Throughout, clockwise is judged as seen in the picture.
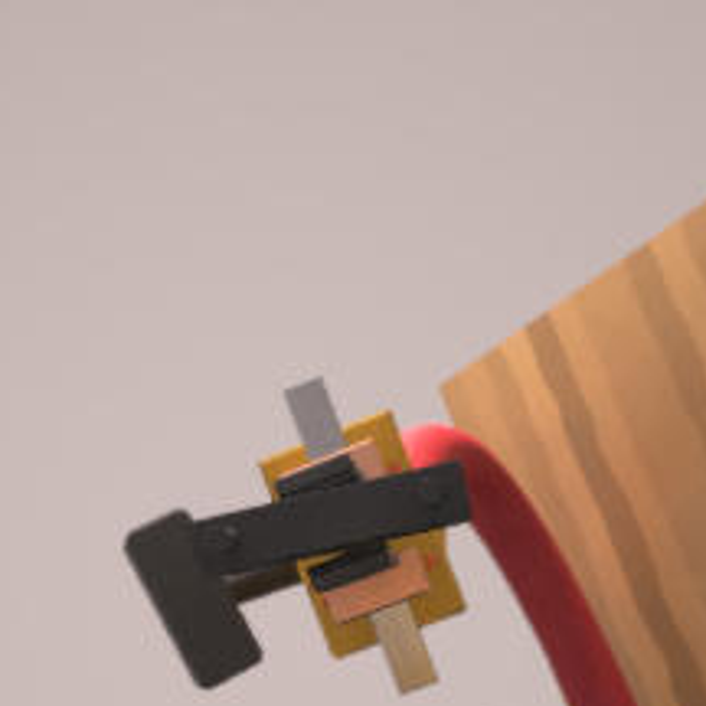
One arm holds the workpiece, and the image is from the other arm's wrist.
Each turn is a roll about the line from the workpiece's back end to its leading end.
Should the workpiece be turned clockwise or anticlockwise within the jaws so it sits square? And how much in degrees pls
9 degrees anticlockwise

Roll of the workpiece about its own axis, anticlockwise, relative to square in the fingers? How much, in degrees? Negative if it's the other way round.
-9
